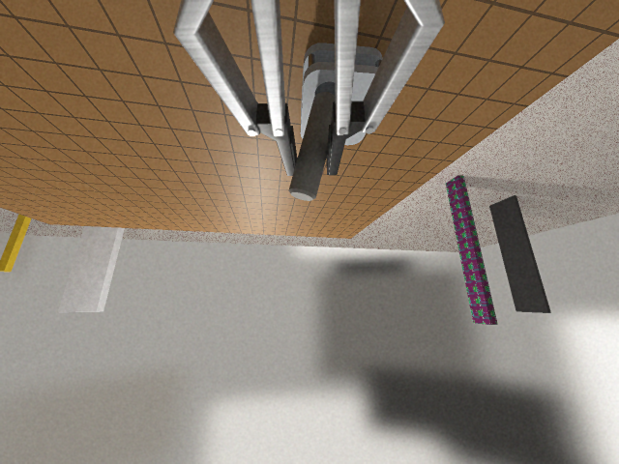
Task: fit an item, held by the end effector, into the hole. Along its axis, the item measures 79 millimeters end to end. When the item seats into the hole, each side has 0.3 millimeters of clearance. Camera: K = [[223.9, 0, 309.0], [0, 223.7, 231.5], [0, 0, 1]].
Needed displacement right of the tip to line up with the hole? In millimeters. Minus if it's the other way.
1
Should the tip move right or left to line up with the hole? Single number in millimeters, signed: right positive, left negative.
1
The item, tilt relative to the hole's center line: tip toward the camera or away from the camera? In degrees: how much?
toward, 8 deg
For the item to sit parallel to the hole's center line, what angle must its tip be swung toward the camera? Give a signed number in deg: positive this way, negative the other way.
-8
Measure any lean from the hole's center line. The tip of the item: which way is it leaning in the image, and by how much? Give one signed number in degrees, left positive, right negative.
-15°
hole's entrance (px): (328, 94)
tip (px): (327, 100)
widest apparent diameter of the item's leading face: 21 px
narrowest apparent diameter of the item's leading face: 15 px
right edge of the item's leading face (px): (337, 101)
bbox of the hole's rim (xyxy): [314, 81, 341, 105]
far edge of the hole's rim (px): (328, 105)
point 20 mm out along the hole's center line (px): (328, 115)
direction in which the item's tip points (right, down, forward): [0.24, -0.96, 0.13]
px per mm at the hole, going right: 1.3
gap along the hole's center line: 4 mm
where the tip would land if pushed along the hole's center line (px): (327, 96)
